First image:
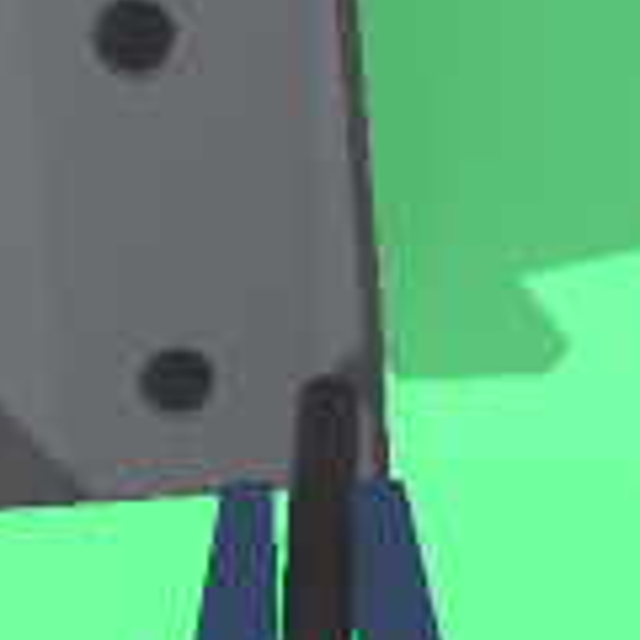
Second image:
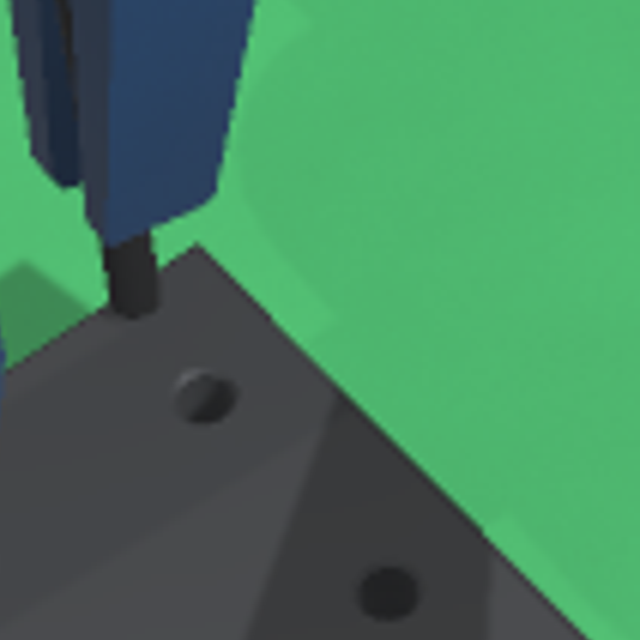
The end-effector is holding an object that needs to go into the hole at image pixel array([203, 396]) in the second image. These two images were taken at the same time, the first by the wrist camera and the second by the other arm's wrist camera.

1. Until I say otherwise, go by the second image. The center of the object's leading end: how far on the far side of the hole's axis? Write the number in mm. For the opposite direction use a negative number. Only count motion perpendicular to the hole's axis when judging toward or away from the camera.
9
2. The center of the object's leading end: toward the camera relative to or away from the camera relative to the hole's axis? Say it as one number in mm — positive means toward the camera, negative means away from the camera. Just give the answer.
-9
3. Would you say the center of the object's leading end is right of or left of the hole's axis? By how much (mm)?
left, 3 mm
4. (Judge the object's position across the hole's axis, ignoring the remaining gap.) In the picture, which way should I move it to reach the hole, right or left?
right
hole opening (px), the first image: (180, 383)
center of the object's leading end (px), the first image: (328, 402)
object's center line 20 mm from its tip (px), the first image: (319, 582)
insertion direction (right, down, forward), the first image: [-0.02, -0.53, 0.85]
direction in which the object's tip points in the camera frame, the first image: [0.01, -0.56, 0.83]
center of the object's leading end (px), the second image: (135, 297)
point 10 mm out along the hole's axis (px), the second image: (187, 323)
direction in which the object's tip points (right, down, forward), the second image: [-0.07, 0.55, 0.83]
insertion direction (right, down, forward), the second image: [-0.02, 0.55, 0.84]
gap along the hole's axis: 3 mm
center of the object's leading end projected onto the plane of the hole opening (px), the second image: (140, 316)
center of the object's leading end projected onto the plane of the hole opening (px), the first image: (327, 383)
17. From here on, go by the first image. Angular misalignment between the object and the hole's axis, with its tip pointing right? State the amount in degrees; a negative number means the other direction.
1
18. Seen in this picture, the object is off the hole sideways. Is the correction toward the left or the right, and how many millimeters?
Toward the left, 9 mm
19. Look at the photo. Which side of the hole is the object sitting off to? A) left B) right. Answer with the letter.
B
